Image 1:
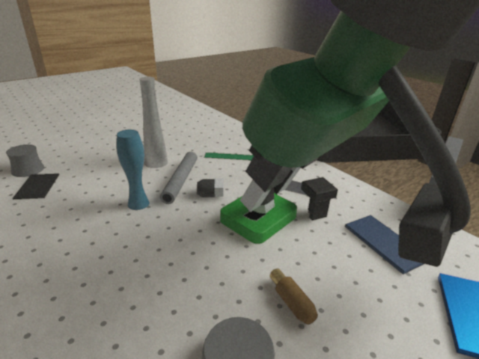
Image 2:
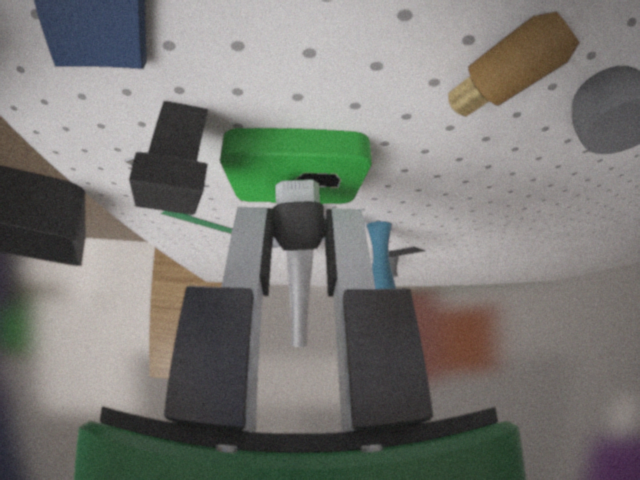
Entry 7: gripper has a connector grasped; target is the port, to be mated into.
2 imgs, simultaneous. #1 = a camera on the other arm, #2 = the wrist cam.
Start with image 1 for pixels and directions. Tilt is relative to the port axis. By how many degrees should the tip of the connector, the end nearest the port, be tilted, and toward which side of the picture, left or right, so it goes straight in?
9° to the left

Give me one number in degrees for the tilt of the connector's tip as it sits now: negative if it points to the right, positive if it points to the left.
-9°

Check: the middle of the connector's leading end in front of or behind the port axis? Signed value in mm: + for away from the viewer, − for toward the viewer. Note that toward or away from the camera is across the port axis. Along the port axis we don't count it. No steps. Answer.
6.1

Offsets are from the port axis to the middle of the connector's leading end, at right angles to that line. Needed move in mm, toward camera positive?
6.1 mm

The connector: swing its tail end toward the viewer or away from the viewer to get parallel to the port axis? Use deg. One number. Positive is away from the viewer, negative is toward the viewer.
-2

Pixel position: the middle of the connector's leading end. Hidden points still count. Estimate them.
(264, 207)

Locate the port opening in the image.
(255, 214)

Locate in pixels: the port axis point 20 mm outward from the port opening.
(256, 197)

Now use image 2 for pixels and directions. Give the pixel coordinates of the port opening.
(318, 180)

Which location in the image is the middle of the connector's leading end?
(297, 184)

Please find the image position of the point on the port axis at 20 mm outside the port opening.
(318, 221)

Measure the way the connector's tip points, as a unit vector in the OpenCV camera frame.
[-0.06, -0.99, 0.09]

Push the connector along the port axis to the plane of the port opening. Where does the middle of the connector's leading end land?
(297, 176)

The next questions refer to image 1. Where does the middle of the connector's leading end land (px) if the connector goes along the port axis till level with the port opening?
(264, 211)

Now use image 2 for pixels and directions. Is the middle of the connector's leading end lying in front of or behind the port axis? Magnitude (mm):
in front, 3.2 mm

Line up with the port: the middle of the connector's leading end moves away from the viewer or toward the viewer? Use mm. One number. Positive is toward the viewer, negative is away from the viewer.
-3.2
